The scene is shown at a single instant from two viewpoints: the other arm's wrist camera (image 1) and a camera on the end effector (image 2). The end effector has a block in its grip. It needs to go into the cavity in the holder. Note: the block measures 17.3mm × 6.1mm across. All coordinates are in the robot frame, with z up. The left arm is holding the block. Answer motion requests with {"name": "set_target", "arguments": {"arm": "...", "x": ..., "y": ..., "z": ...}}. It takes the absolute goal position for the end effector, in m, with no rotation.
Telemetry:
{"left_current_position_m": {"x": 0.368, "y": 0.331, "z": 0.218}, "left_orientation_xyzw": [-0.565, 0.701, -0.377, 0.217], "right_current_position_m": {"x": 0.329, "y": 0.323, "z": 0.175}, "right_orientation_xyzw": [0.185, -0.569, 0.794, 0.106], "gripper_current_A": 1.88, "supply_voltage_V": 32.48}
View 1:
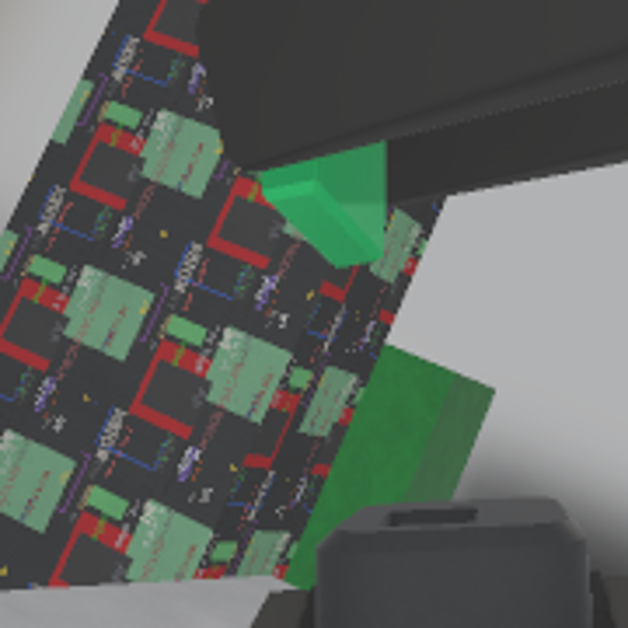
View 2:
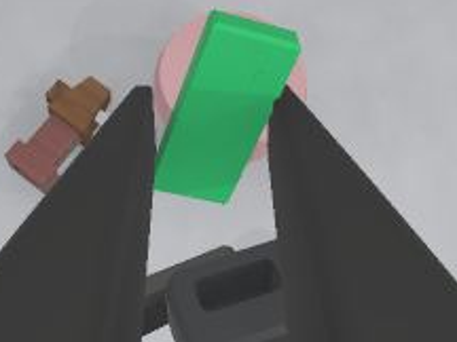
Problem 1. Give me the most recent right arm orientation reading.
[0.185, -0.569, 0.794, 0.106]
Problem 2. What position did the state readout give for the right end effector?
{"x": 0.329, "y": 0.323, "z": 0.175}
